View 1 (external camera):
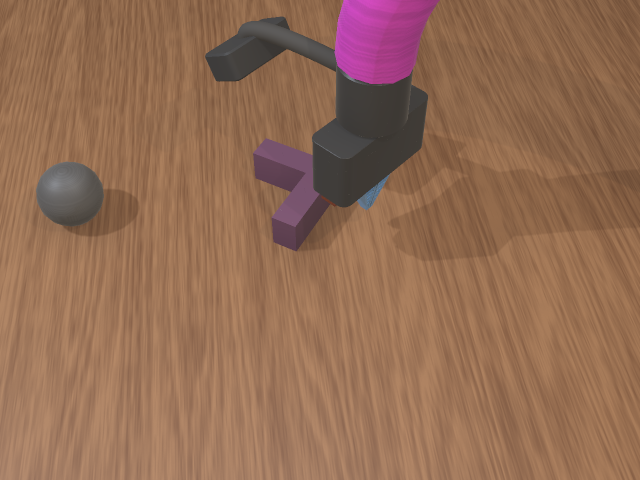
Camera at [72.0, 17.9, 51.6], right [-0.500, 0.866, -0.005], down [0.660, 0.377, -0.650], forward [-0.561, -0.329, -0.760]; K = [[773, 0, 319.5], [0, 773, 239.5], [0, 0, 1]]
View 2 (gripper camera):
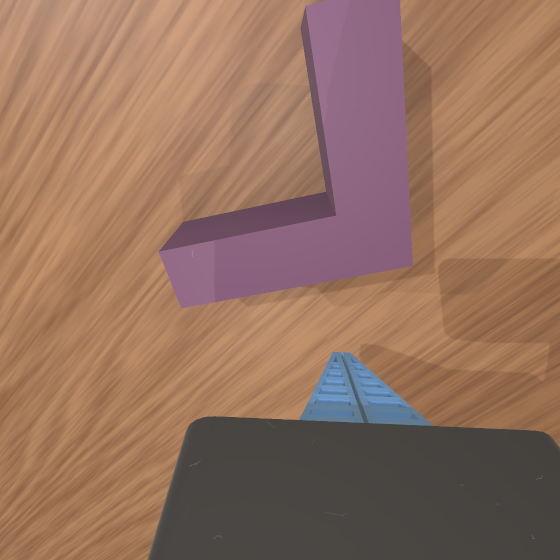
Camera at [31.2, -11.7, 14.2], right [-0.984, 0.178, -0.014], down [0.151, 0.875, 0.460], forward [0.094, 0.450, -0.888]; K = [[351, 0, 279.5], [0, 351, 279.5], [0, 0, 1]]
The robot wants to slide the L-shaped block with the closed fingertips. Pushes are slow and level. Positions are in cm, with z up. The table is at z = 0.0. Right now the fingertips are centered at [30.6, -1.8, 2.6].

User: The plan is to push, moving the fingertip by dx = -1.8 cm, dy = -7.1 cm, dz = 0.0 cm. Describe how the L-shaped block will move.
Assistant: It slides, and turns counterclockwise by about 30° (seen from above).

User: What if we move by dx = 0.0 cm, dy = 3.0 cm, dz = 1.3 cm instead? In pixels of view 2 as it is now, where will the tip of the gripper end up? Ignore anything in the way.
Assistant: [351, 433]

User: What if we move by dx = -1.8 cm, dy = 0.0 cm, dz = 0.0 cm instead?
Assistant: [383, 353]

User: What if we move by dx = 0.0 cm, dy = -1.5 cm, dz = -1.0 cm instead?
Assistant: [333, 316]
